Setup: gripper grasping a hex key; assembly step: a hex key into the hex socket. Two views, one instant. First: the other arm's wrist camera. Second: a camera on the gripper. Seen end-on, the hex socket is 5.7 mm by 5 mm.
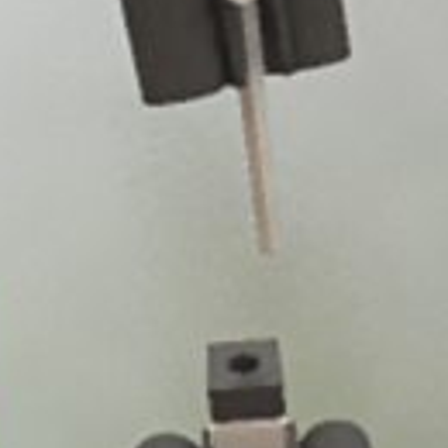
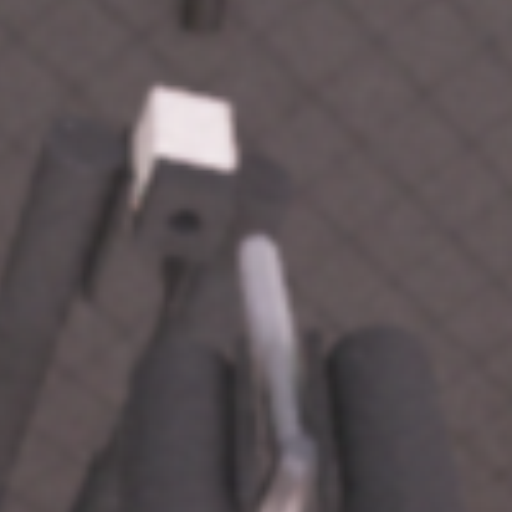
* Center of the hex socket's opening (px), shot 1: [243, 363]
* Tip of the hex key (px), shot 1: [271, 250]
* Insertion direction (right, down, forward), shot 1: [0.07, 0.87, 0.49]
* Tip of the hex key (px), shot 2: [256, 249]
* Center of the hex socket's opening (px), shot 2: [184, 224]
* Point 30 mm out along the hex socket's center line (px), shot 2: [193, 380]
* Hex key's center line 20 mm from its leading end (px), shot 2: [272, 337]
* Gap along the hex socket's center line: 15 mm
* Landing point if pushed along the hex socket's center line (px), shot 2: [248, 177]
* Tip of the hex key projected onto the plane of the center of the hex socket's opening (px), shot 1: [275, 323]
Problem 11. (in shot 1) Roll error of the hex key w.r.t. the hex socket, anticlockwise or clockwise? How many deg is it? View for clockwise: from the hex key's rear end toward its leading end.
Unclear from this view: somewhere between 5° clockwise and 41° anticlockwise. A closer look or another angle would help.
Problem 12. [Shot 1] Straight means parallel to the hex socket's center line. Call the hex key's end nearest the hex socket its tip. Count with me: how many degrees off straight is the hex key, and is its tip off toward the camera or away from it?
11 degrees, toward the camera.
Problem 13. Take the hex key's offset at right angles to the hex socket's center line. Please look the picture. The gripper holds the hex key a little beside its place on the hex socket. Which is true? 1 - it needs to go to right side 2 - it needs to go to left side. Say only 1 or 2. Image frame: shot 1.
2
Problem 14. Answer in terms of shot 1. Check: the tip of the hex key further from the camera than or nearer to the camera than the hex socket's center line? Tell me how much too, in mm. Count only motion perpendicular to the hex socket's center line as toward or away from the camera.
12 mm further
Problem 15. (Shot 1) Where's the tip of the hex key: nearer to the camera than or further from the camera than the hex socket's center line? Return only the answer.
Further
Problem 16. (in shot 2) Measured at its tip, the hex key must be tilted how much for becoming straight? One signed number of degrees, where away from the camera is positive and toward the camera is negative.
-12°
